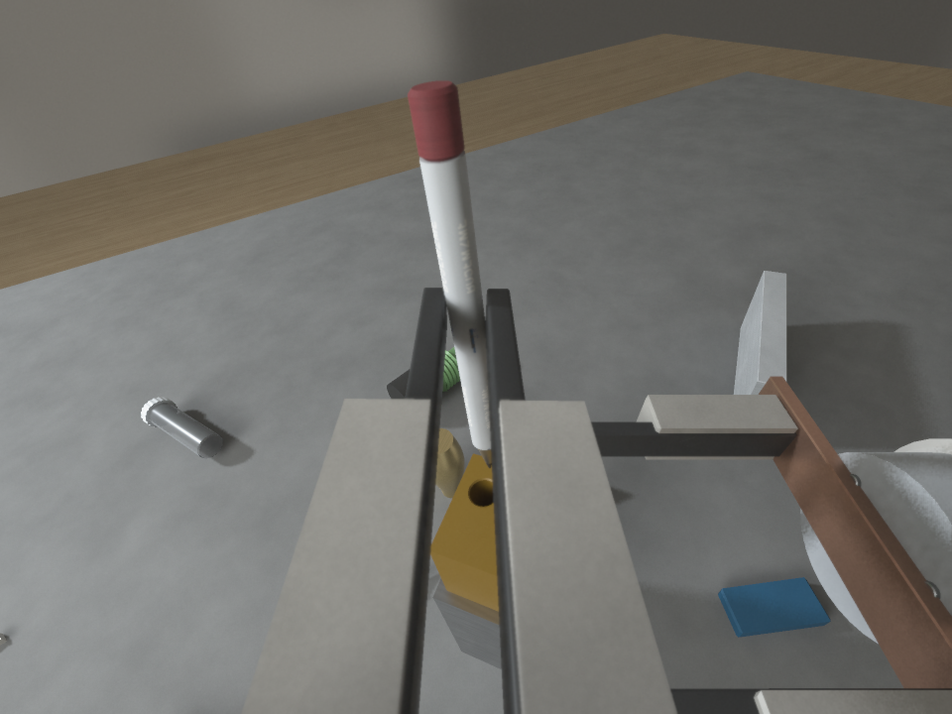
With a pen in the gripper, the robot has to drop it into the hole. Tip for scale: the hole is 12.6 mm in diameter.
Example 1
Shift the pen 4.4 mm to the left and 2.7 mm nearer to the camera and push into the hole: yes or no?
No. Tilt the pen's rear end 2° nearer to the camera, pivoting on its lower end. Then make that move, and push it straight in.
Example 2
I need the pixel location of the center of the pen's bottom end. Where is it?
(489, 467)
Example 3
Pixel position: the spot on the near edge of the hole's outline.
(486, 505)
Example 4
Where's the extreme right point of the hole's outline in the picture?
(497, 489)
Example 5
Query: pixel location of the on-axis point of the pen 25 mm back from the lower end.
(484, 430)
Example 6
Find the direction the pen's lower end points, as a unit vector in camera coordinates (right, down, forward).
[0.11, 0.74, 0.67]
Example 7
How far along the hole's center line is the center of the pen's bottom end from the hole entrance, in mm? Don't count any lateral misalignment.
14.4 mm
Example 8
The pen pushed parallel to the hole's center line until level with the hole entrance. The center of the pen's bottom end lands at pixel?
(492, 484)
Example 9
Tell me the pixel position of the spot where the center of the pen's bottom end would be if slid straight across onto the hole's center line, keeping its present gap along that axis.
(480, 474)
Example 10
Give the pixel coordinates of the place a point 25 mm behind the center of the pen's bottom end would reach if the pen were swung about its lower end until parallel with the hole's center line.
(484, 431)
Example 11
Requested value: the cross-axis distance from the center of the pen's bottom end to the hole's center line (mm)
5.2
